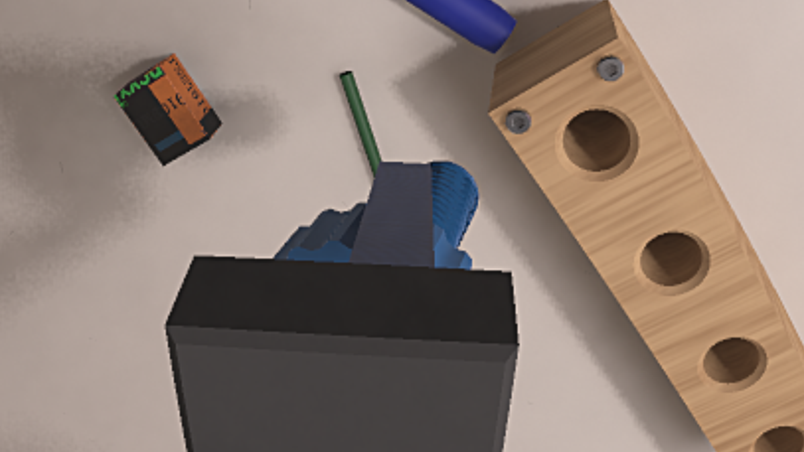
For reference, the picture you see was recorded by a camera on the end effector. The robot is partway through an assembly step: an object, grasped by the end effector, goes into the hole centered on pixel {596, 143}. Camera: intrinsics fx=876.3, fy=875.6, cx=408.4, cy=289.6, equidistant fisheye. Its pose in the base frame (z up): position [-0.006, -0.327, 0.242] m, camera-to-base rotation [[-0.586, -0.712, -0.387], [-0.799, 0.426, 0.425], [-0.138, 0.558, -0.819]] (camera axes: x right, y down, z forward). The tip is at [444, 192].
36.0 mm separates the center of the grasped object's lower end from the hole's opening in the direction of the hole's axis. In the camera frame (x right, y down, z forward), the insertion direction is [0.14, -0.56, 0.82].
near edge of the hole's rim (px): [599, 112]
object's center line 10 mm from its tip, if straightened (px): [439, 214]
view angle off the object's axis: 27°

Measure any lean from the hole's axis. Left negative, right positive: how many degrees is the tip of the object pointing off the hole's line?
7°

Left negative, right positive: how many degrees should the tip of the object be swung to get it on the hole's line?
-7°

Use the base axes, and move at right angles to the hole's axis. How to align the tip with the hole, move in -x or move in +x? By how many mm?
-x, 22 mm

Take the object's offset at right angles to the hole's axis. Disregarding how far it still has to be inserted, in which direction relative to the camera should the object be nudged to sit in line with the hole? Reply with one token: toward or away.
away

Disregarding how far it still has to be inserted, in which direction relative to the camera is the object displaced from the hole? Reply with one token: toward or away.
toward

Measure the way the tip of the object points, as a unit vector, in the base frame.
[-0.12, -0.07, -0.99]

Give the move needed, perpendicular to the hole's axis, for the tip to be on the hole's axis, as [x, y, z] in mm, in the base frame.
[-22.4, -27.3, 0.0]
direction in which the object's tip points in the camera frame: [0.26, -0.49, 0.83]
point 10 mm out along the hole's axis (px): [599, 160]
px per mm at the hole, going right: 3.9
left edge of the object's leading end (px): [412, 189]

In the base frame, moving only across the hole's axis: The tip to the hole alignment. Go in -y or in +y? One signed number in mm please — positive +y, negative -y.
-27
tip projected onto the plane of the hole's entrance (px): [459, 127]
